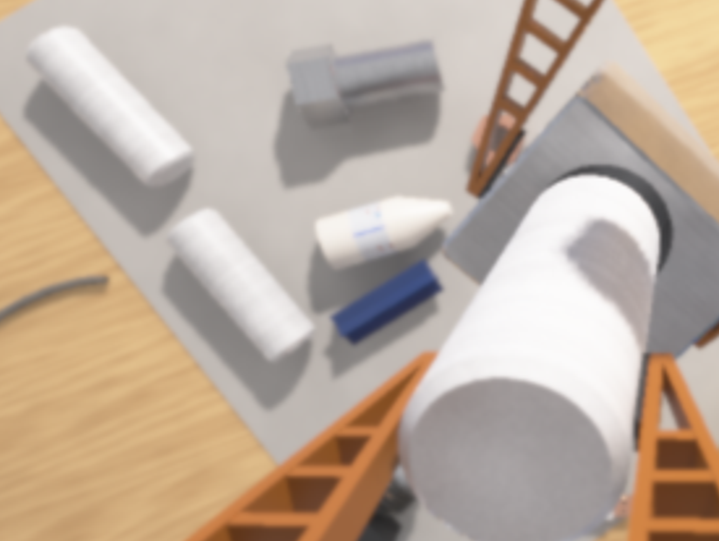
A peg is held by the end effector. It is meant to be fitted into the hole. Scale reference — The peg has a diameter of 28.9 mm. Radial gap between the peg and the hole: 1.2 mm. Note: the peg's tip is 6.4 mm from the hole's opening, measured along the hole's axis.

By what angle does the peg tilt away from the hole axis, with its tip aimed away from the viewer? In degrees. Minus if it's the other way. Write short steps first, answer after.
Tip at (592, 239)
50 mm back along its center line: (555, 341)
If it were straight, that would be at (555, 339)
The difference has a component of 2.0 px away from the viewer
At about 5.59 px/mm, that's 2.0 / 5.59 = 0.4 mm
Its tail end leans asin(0.4 / 50) = 0° that way
Answer: 0

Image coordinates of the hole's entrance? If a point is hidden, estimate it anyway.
(602, 233)

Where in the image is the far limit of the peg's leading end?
(575, 289)

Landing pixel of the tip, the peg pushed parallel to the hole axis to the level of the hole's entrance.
(596, 230)
